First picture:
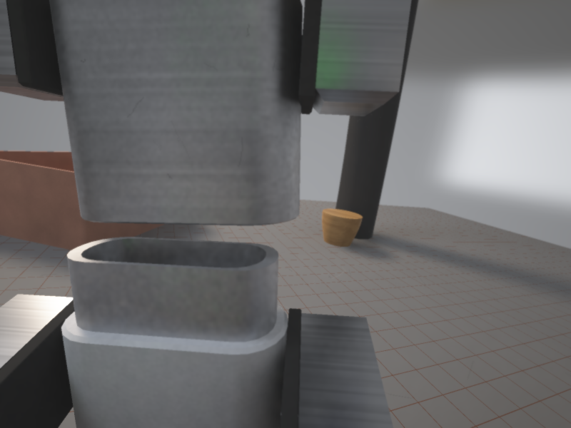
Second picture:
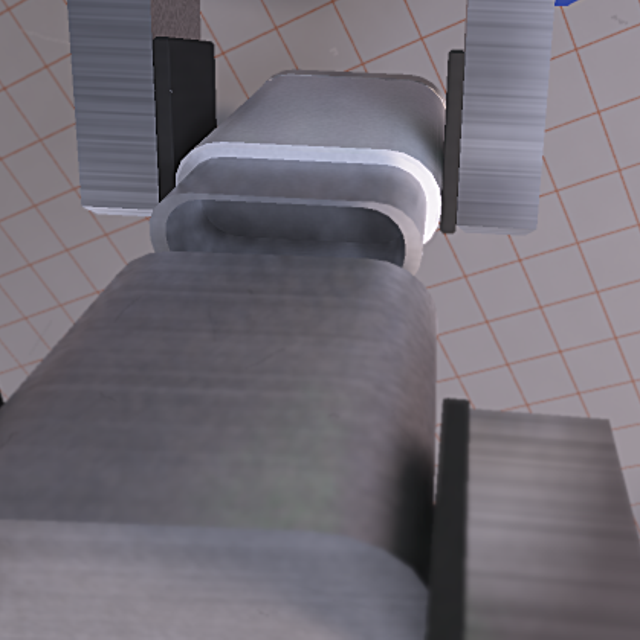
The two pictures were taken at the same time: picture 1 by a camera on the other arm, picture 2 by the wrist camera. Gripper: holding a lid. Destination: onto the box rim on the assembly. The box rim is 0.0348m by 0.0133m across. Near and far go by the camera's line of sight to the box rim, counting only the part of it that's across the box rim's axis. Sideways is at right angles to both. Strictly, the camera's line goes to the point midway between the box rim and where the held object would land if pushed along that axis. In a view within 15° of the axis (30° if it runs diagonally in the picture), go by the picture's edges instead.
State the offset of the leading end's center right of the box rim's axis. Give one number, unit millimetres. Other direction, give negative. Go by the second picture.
+2.9
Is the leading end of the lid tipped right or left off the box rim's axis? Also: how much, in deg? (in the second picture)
Left, 1 degree
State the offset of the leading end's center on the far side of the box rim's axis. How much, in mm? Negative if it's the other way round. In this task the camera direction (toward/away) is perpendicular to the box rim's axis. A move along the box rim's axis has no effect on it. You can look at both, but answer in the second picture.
+7.1
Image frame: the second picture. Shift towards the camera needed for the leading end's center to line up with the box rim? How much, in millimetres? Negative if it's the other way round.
+7.1
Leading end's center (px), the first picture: [194, 213]
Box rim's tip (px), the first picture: [176, 251]
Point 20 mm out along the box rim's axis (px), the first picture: [170, 129]
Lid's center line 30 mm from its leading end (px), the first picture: [184, 42]
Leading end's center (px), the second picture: [275, 317]
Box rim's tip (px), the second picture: [285, 244]
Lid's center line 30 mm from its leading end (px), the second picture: [181, 550]
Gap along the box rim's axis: 5.1 mm
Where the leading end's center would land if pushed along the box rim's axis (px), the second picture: [286, 294]
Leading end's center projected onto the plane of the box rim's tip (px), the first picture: [195, 238]
